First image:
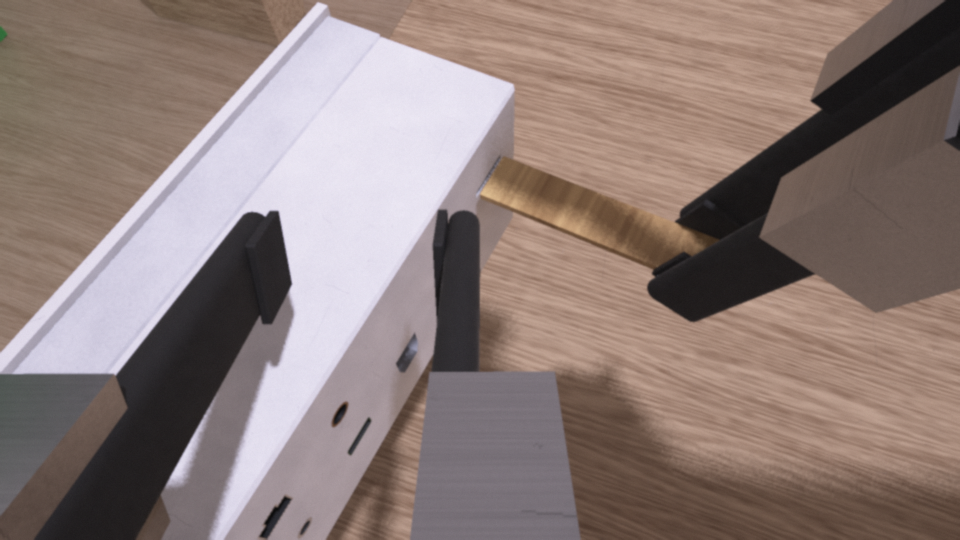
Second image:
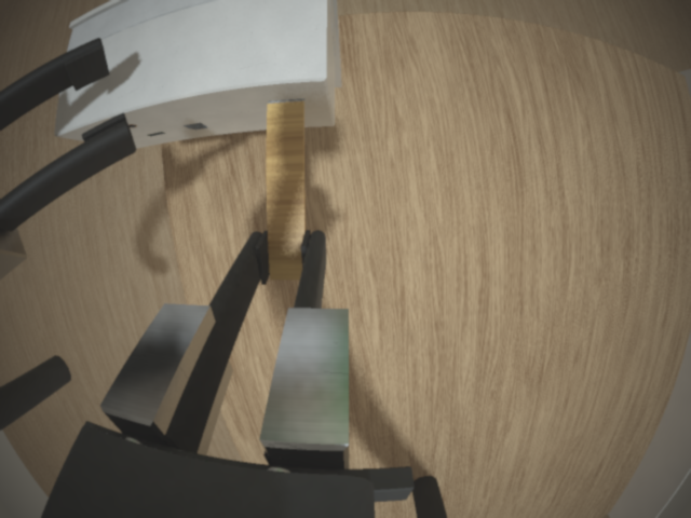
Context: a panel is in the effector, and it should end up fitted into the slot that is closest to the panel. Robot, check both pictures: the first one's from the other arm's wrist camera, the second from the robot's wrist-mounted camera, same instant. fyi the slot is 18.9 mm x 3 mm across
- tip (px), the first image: (491,176)
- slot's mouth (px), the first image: (488,175)
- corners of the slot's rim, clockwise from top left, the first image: (500,153), (500,158), (476,197), (476,192)
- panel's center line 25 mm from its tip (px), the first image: (555,202)
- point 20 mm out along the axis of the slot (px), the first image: (539,195)
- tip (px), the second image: (285,102)
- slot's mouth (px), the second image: (286,100)
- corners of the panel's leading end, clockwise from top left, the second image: (267,103), (303,100), (304,102), (268,105)
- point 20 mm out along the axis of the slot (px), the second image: (285,138)
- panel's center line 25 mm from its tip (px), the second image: (285,150)
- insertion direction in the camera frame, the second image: [-0.01, -0.98, -0.18]
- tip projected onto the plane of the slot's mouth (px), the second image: (285,100)
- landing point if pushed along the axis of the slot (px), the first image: (488,175)
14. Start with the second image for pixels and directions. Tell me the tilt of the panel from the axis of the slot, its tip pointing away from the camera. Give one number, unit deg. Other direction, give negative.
0.0
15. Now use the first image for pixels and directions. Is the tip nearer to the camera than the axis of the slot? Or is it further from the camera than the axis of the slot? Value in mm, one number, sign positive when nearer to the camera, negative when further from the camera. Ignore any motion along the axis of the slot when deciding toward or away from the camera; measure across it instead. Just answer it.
0
